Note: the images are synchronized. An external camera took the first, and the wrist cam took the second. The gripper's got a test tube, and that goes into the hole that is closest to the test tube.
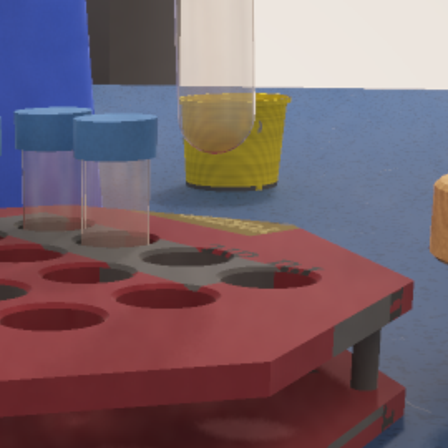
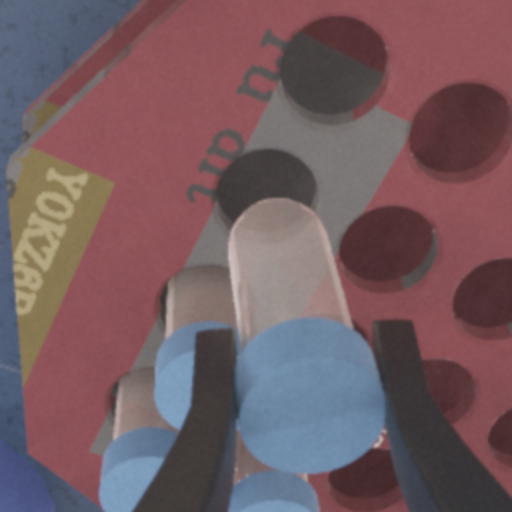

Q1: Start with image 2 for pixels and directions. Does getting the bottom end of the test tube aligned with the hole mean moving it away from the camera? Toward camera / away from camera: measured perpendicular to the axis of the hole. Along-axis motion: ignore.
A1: Yes
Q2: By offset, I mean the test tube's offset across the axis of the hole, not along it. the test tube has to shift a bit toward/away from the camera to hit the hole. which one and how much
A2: away, 6.2 mm
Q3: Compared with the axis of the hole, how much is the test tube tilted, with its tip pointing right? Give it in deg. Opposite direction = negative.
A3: -2
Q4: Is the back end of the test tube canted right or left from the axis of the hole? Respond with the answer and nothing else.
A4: Right
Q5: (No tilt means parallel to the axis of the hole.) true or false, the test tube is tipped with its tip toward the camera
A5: true
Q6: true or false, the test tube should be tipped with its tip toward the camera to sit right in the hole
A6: false
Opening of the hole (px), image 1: [185, 256]
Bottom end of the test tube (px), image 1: [217, 152]
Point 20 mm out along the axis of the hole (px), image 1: [187, 158]
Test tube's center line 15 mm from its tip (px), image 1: [215, 75]
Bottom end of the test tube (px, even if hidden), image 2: [273, 225]
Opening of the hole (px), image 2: [267, 200]
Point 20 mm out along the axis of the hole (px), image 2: [273, 256]
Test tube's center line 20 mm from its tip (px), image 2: [287, 295]
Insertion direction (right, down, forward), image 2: [-0.05, -0.60, 0.79]
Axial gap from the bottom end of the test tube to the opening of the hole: 21.5 mm
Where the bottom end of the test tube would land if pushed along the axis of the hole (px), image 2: [266, 166]
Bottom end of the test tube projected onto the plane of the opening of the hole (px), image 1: [214, 258]
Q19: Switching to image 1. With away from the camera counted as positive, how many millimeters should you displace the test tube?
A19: 2.4 mm
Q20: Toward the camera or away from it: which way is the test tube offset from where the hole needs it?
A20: Toward
